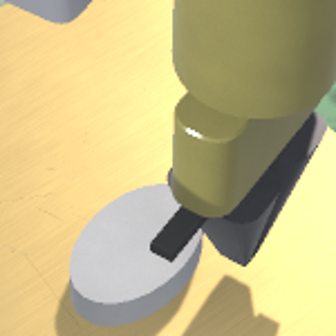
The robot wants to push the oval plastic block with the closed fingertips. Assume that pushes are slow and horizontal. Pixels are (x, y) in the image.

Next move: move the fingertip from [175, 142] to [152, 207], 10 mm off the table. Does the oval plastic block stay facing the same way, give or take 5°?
Yes.
